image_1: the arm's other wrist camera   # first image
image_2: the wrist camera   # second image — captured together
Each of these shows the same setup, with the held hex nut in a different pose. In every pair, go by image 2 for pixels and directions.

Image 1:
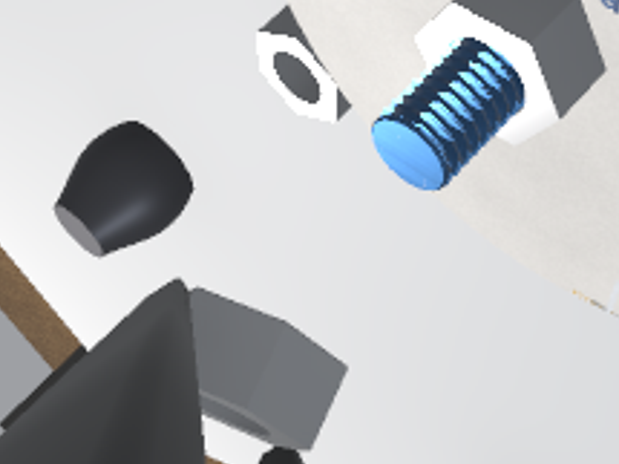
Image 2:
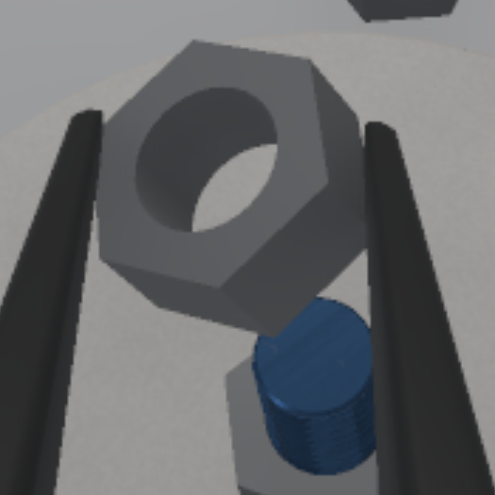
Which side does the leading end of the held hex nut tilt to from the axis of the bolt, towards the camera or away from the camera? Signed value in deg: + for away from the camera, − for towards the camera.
-4
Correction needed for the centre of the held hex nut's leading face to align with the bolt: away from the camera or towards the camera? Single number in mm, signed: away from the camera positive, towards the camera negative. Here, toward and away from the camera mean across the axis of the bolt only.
-1.1
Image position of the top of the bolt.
(314, 354)
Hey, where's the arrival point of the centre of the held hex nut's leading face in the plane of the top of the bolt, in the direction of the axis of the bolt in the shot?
(289, 348)
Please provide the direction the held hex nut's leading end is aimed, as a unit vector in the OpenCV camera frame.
[0.42, 0.56, 0.72]

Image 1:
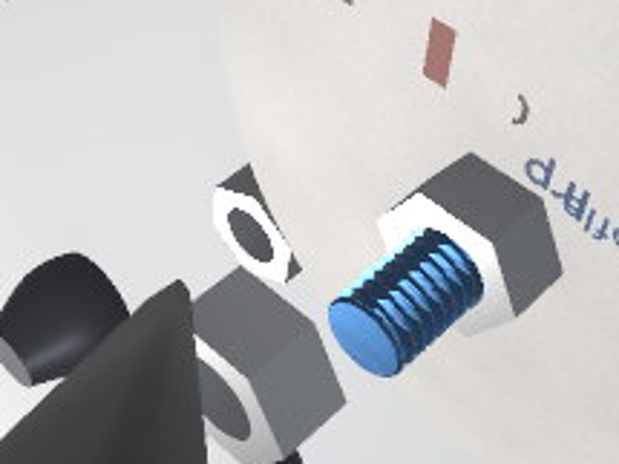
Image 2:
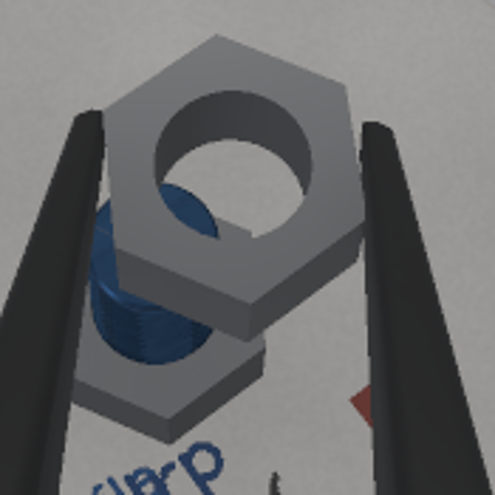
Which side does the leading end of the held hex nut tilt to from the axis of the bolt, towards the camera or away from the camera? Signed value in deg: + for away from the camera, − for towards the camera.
0
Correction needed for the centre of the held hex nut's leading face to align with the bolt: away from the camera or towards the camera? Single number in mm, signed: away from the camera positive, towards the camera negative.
0.7
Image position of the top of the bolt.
(153, 243)
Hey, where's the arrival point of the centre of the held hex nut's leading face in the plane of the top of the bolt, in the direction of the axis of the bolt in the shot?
(229, 250)
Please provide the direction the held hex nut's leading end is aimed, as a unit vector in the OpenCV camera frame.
[-0.03, 0.52, 0.86]

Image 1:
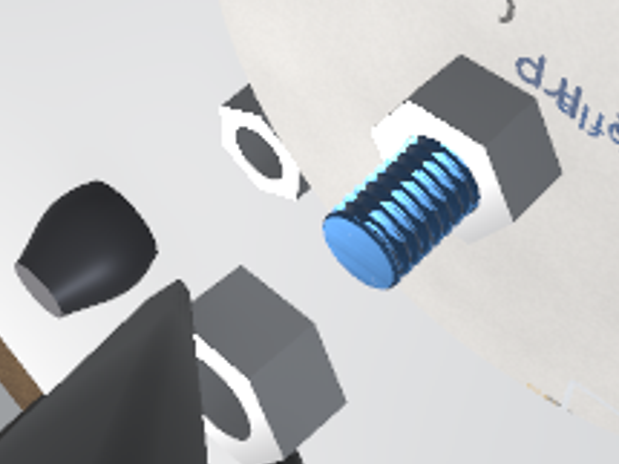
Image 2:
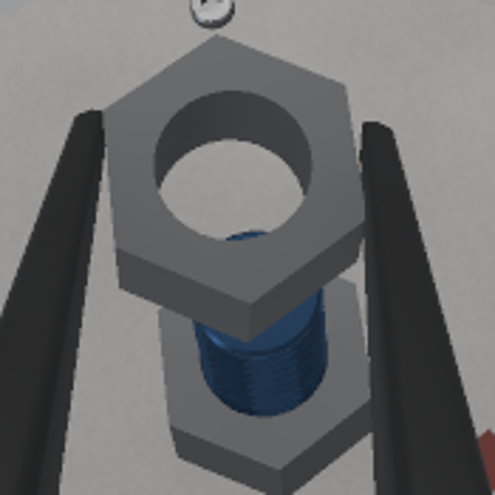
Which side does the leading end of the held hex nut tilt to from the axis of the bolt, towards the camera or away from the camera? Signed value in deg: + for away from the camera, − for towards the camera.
4
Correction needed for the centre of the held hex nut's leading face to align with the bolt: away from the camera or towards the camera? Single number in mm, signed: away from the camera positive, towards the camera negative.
-1.2
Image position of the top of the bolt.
(255, 290)
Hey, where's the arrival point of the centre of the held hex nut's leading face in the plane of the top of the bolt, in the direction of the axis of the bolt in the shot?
(241, 279)
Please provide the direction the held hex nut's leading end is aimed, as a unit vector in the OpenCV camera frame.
[-0.03, 0.52, 0.86]
